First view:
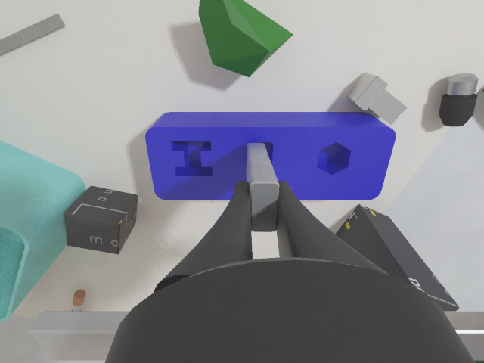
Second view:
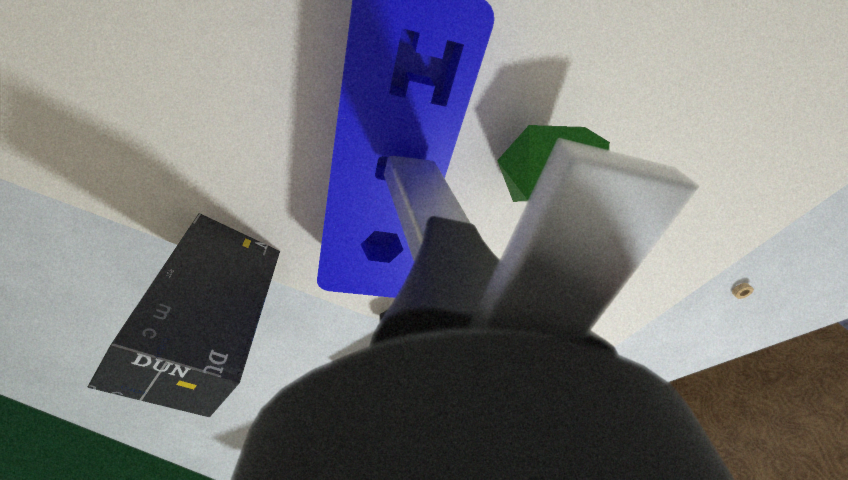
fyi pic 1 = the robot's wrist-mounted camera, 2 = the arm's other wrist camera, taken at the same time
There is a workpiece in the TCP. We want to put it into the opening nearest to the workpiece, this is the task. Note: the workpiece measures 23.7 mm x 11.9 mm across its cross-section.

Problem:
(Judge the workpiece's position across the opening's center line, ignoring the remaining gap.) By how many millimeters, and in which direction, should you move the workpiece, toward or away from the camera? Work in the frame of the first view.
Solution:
3.3 mm away from the camera
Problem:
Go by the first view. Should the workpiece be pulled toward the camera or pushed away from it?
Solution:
pushed
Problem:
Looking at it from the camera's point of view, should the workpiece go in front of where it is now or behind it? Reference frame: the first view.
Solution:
behind
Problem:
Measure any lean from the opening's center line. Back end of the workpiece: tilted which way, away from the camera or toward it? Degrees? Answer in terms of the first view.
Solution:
Toward the camera, 8°
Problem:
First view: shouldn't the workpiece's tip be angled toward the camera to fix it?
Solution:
yes
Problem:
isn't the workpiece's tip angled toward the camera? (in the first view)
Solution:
no
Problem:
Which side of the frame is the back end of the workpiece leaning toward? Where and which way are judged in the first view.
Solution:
Right
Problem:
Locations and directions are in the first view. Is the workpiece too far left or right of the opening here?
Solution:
left
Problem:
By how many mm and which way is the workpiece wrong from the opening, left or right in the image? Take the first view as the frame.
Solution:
5.4 mm left
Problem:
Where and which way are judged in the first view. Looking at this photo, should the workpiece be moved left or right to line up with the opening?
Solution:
It should be moved right.
